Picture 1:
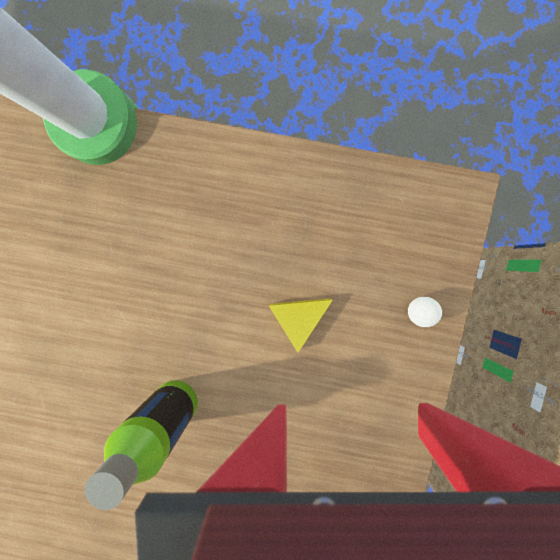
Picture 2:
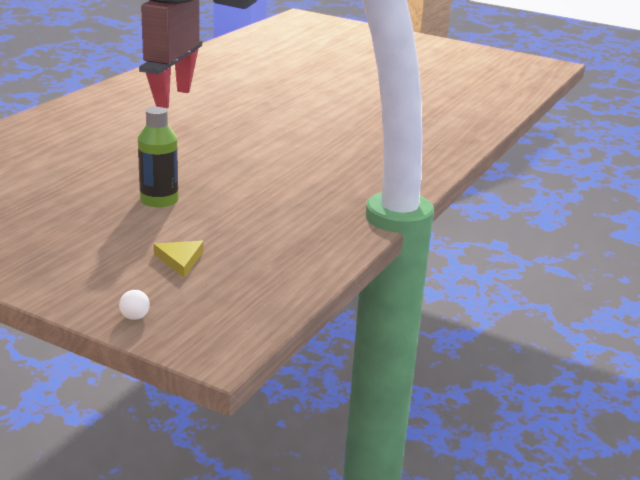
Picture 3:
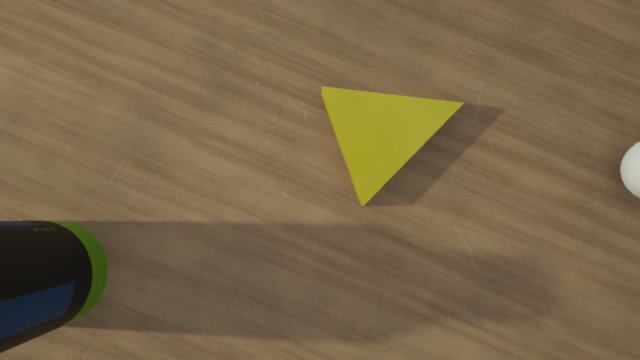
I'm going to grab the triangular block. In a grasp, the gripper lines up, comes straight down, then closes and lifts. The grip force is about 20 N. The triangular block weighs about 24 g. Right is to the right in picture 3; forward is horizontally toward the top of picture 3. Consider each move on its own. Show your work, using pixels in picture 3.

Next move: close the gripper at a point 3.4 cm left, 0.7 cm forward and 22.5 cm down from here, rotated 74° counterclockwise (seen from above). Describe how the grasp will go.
Open fingertips: [314, 173] and [354, 92]
Their height above the table: -1.9 cm
Way in: a finger hits the table at [366, 87].
Answer: A finger hits the table on the way in.

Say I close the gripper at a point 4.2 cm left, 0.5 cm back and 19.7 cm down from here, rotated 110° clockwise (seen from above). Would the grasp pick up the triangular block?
Open fingertips: [292, 191] and [345, 104]
Their height above the table: 0.8 cm
Way in: a finger hits the triangular block at [356, 106].
Answer: No
